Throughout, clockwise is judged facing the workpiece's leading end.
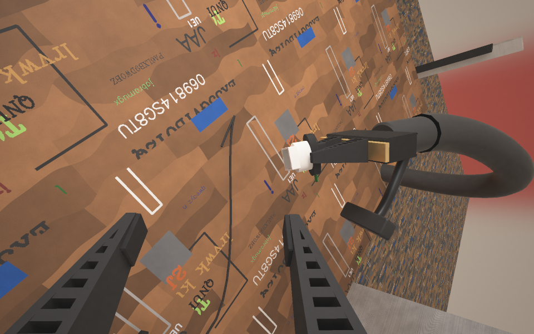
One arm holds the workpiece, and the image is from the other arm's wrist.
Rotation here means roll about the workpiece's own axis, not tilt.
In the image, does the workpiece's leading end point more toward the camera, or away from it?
Toward

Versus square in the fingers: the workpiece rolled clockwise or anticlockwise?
Anticlockwise
